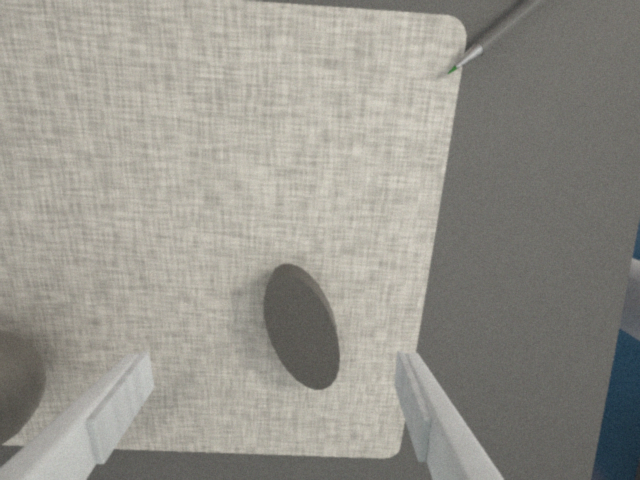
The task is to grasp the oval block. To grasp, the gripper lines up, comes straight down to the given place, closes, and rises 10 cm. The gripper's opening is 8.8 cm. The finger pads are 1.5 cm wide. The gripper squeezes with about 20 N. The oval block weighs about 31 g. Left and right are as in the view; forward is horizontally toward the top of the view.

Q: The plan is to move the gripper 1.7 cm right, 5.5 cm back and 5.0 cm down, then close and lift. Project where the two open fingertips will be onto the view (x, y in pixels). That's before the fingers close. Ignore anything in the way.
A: (240, 393) and (399, 393)

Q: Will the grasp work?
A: No.

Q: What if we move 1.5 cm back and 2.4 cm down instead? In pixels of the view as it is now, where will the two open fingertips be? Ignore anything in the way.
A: (182, 361) and (380, 360)

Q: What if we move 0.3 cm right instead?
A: (159, 369) and (402, 368)

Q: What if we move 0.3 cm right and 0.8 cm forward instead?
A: (158, 349) and (406, 348)

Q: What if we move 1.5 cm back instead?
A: (158, 403) and (393, 402)
